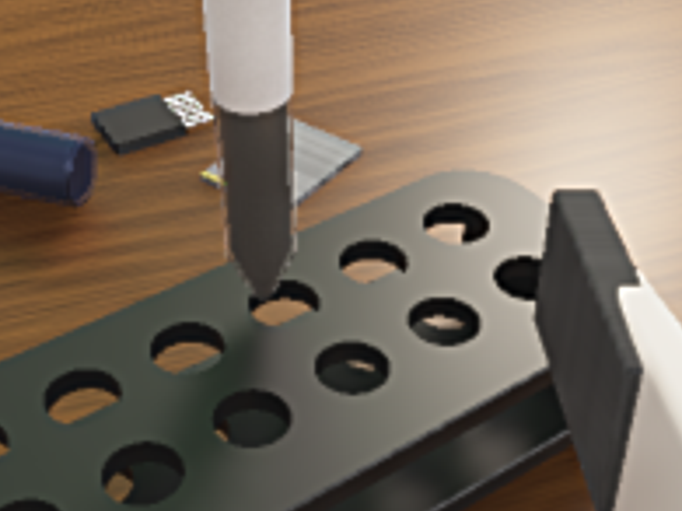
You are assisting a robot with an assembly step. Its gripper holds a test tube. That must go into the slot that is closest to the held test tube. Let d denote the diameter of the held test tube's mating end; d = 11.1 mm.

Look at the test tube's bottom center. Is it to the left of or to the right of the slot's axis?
left

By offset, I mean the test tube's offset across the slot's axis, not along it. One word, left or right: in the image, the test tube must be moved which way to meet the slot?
right

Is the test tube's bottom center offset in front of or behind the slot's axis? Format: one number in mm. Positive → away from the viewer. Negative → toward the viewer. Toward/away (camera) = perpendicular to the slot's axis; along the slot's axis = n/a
-1.6

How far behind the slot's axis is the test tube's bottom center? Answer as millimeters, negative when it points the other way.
-1.6

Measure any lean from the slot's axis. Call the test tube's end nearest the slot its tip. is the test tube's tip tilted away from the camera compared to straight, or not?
yes
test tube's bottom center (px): [263, 294]
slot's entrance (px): [284, 302]
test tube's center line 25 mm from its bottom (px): [256, 172]
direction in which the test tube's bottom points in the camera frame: [0.03, 0.70, 0.71]
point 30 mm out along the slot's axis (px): [282, 147]
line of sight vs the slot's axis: 49 degrees
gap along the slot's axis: 3.2 mm
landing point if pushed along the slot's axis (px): [263, 309]
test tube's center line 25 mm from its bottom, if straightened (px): [260, 164]
